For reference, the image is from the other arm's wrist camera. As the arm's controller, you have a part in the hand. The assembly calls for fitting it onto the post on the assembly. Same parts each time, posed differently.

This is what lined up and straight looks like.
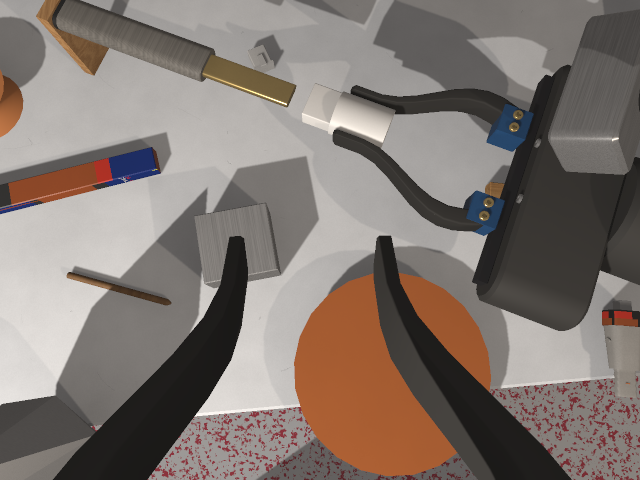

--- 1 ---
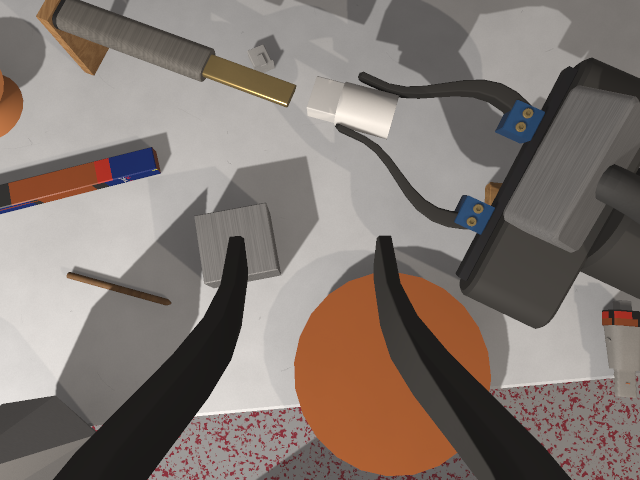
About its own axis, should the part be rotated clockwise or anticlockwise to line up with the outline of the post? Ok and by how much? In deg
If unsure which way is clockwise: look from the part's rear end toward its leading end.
2° clockwise
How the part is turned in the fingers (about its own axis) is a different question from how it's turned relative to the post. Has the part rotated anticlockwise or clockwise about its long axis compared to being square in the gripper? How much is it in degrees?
18° clockwise
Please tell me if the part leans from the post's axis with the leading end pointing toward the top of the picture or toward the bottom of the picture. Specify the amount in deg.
5° down
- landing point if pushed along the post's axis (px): (294, 89)

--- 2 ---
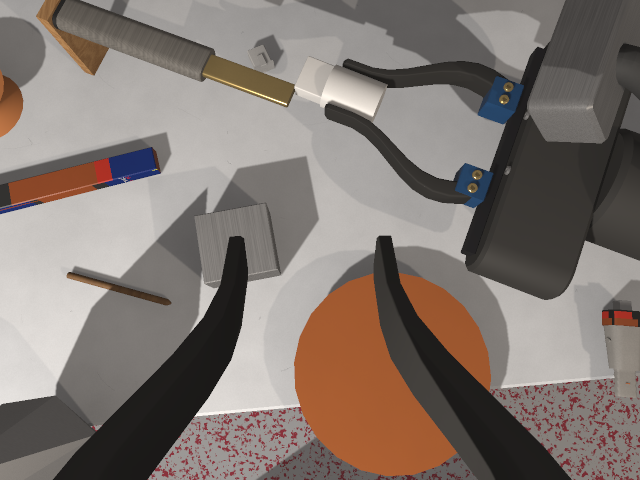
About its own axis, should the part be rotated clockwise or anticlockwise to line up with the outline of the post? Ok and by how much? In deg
5° clockwise
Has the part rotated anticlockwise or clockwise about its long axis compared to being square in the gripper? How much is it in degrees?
3° anticlockwise
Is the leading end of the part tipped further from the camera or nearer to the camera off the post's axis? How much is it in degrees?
1° further
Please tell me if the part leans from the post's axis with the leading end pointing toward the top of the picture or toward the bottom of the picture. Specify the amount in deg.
2° up
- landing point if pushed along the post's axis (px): (301, 75)

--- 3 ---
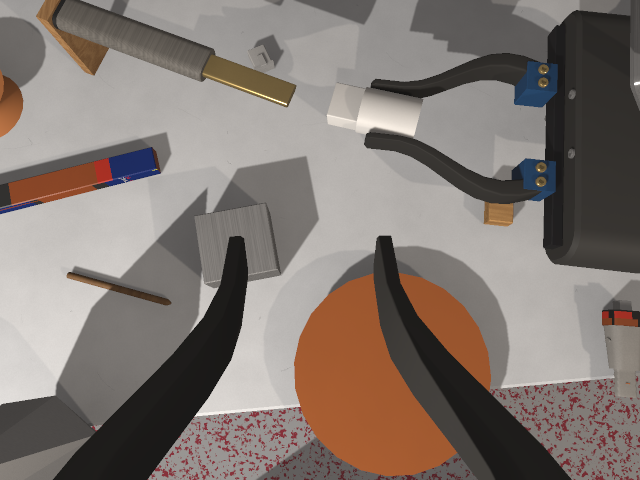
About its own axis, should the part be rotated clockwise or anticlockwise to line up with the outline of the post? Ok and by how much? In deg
0°
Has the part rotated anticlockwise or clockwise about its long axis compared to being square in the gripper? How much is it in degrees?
1° clockwise
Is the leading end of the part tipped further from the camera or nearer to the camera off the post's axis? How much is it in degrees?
1° further
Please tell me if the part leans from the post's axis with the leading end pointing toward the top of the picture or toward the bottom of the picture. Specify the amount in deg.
7° down
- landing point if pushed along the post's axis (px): (291, 88)

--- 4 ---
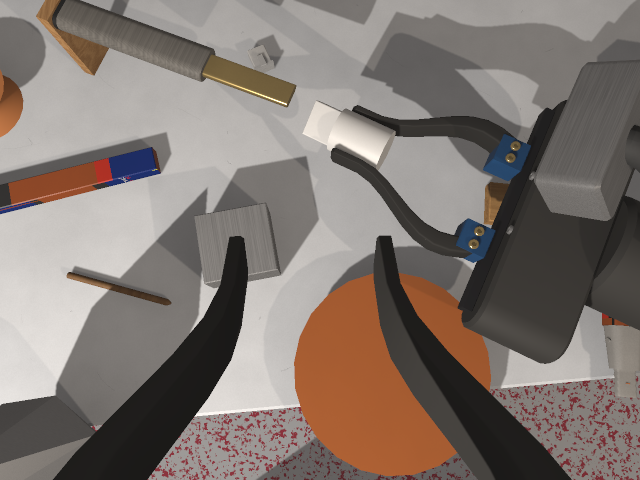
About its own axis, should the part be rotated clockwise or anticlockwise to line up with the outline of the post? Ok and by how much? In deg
26° clockwise
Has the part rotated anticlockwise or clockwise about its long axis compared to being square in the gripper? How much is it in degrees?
26° anticlockwise
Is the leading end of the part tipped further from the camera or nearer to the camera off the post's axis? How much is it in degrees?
8° further
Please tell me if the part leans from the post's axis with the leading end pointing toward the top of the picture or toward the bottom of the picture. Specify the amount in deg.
4° up
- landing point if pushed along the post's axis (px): (289, 109)

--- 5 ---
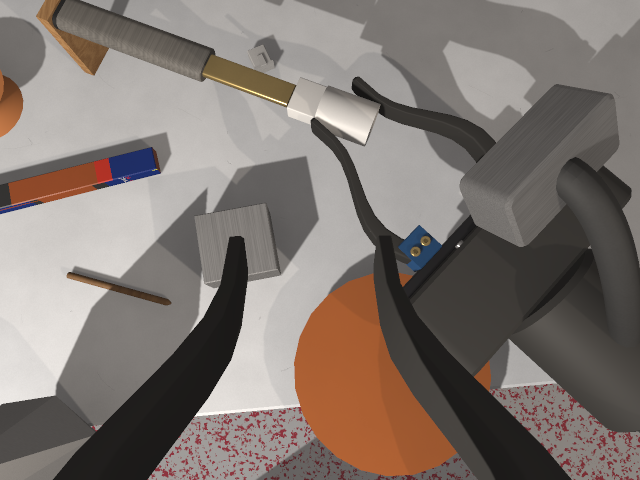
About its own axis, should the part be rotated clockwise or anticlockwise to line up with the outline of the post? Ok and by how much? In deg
0°
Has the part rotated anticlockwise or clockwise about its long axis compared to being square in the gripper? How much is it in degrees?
1° clockwise
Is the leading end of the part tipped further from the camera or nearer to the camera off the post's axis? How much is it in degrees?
0°
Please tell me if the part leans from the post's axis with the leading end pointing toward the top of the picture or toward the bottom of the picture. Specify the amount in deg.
0°
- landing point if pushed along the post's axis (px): (291, 95)

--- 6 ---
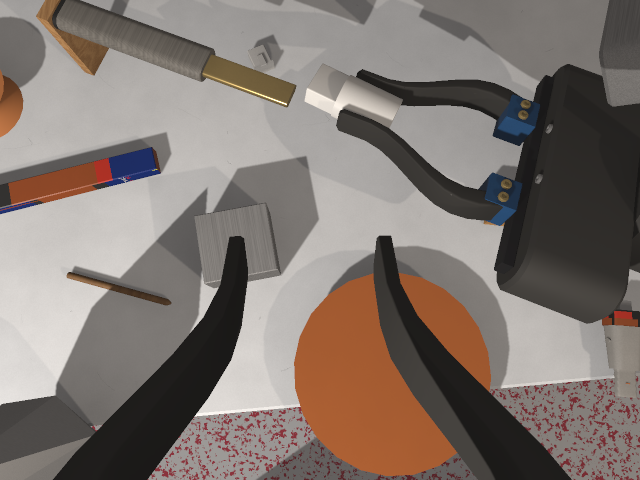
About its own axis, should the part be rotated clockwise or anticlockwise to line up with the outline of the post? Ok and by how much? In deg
14° anticlockwise
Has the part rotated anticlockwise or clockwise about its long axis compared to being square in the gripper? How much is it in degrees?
0°
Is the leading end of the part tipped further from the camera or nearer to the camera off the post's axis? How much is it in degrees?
0°
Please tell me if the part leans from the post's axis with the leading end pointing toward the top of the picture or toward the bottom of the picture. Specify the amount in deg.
5° up
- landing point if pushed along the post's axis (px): (293, 75)

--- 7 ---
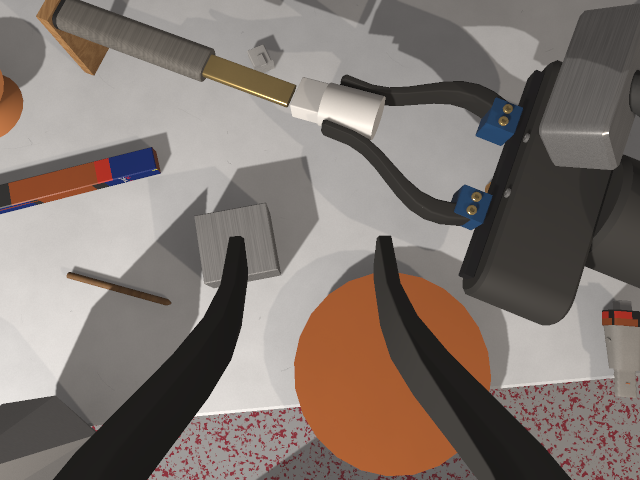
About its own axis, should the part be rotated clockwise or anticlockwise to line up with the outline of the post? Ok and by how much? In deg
7° anticlockwise
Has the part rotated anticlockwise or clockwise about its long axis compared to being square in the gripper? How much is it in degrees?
7° clockwise
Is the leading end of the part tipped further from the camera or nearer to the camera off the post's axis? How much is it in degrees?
5° further
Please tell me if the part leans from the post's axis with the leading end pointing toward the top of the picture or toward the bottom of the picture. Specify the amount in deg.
5° down
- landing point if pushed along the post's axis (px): (291, 94)
